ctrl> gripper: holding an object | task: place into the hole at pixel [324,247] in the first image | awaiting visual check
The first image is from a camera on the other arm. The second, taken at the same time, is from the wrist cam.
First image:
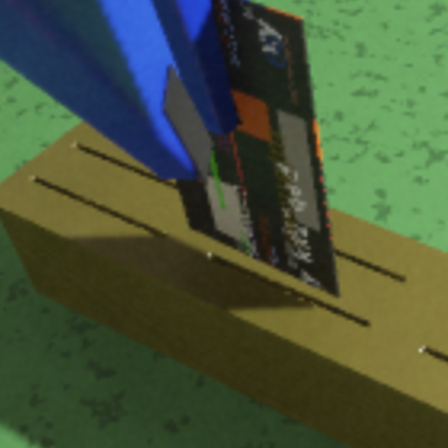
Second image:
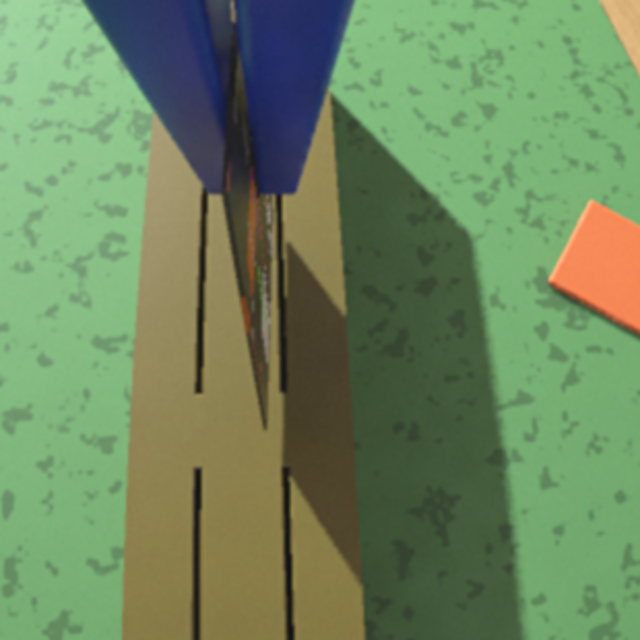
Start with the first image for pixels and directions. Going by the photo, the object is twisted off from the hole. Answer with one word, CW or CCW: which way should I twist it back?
CCW
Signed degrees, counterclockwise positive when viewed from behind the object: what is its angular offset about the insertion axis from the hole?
-2.2
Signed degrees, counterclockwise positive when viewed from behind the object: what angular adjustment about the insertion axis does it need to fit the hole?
+2.2
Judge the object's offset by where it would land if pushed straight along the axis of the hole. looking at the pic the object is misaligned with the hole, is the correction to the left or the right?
to the right
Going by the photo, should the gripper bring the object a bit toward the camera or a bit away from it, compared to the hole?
A bit away from the camera, 4.1 mm.
